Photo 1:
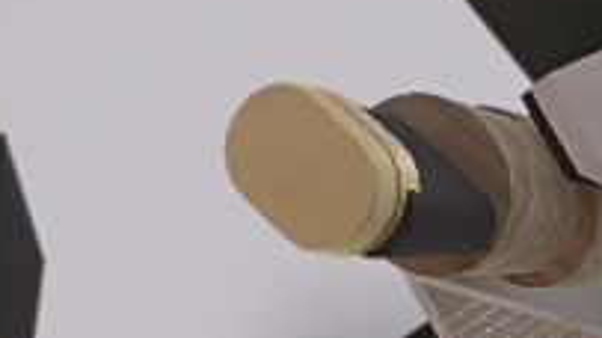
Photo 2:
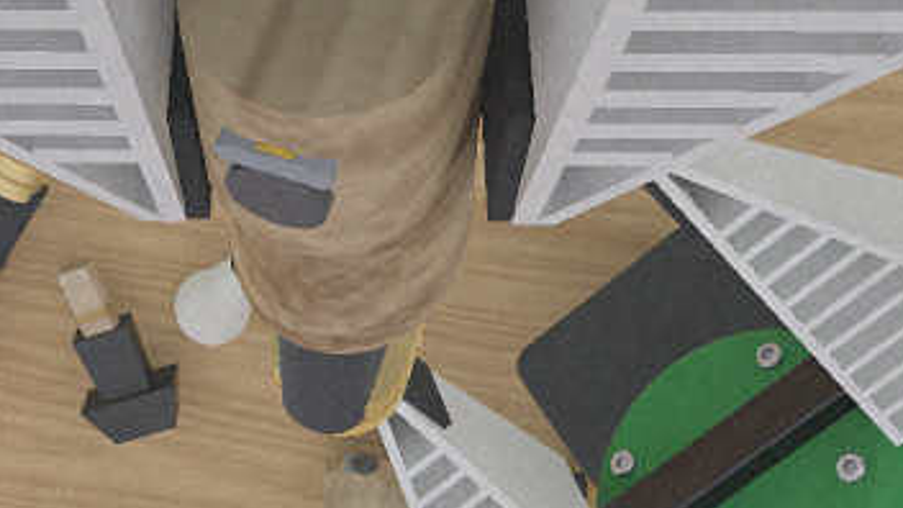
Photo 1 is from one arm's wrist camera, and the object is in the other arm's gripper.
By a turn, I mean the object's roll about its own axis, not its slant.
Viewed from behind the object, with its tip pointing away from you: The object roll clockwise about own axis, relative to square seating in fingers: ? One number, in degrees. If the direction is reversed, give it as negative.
19

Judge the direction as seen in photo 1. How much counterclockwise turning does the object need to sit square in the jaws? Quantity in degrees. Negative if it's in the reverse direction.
-19

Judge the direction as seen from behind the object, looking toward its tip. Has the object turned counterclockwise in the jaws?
no

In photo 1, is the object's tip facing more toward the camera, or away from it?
toward

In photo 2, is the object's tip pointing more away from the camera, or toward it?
away

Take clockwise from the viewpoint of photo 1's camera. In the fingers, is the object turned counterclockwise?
yes
